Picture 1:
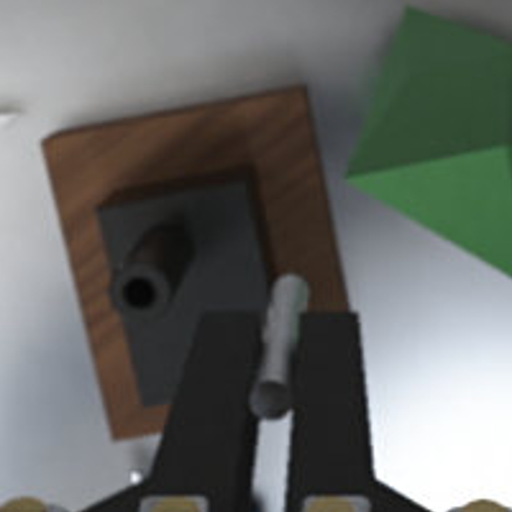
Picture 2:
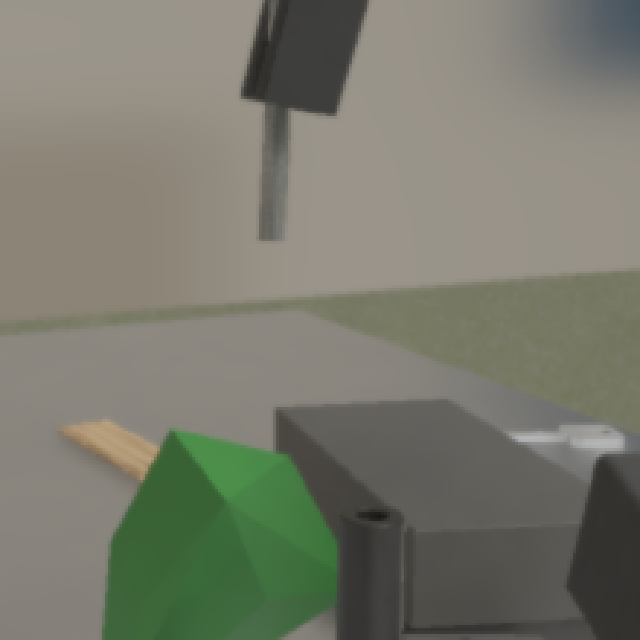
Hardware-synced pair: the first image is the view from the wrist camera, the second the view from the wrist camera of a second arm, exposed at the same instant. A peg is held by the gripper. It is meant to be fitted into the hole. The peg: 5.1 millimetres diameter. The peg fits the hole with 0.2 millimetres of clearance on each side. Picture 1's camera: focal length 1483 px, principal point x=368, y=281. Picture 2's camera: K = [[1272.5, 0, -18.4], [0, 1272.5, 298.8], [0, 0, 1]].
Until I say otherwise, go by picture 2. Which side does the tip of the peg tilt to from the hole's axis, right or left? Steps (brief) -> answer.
Tip at x=271, y=240
20 mm back along its center line: x=276, y=134
If it were straight, that would be at x=272, y=134
The difference has a component of 4.2 px right
At about 5.45 px/mm, that's 4.2 / 5.45 = 0.8 mm
Its back end leans asin(0.8 / 20) = 2° that way, so its tip points left
=> Left
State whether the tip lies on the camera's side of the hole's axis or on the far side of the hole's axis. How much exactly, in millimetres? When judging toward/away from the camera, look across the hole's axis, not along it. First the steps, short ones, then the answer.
Picture 2: tip at x=271, y=240, hole at x=371, y=513
Picture 1: tip at x=290, y=292, hole at x=139, y=293
Let g be the gap along the axis, d the offset away from picture 2's camera, and s the offset to the right in picture 2
s ≈ -18.5 mm
In picture 2 it looks 50.3 mm out along the axis: 0.94 g + 0.34 d + 0.01 s = 50.3
In picture 1 it looks 18.3 mm across the axis (right is positive): 0.95 d + 0.3 s = 18.3
Solving: g = 44.6 mm, d = 25.1 mm
=> Far side, 25.1 mm
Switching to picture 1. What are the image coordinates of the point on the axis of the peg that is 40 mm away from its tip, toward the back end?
x=273, y=387
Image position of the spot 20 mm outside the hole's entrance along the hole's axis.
x=121, y=323
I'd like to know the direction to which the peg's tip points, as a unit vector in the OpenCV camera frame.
[0.00, -0.27, 0.96]
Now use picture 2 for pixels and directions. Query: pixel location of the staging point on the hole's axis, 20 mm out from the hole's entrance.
x=374, y=403
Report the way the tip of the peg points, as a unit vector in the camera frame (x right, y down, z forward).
[-0.01, 0.98, 0.18]
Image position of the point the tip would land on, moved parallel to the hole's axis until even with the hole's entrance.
x=269, y=464
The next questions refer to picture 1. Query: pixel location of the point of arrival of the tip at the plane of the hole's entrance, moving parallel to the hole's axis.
x=303, y=229
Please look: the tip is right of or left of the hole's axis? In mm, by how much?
Right, 29.0 mm
